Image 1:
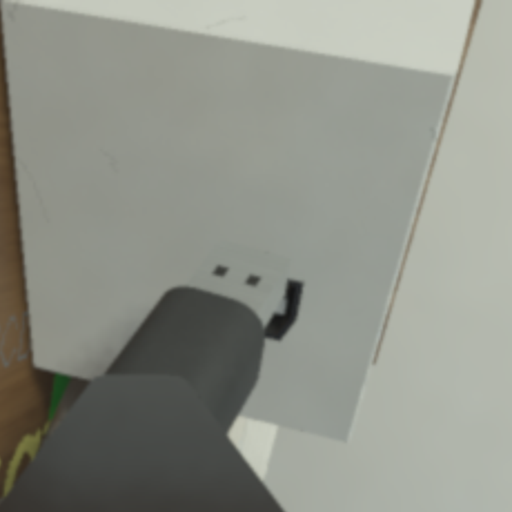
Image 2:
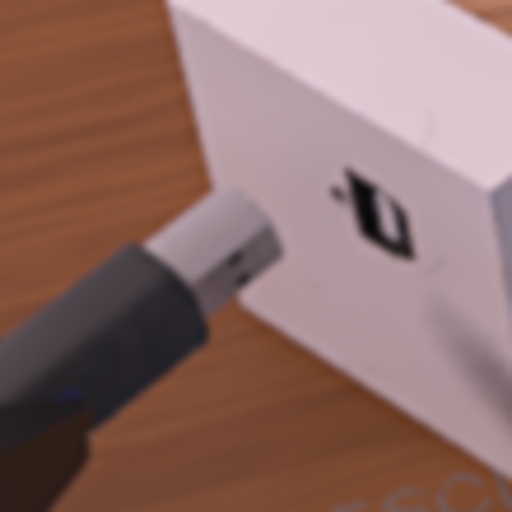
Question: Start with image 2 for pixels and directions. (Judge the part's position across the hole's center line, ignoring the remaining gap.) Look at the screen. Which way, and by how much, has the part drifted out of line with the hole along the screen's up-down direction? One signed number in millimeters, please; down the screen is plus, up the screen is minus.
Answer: -7.3 mm

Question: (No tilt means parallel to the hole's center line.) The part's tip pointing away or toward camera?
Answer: toward

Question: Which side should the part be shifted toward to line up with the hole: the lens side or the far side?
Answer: the lens side

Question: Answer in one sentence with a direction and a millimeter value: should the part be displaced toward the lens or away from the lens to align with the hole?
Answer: It should be displaced 6.8 mm toward the lens.

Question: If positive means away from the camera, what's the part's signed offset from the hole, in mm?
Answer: +6.8 mm

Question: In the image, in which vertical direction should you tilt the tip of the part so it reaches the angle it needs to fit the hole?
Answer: Down

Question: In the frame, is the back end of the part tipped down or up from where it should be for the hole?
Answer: down
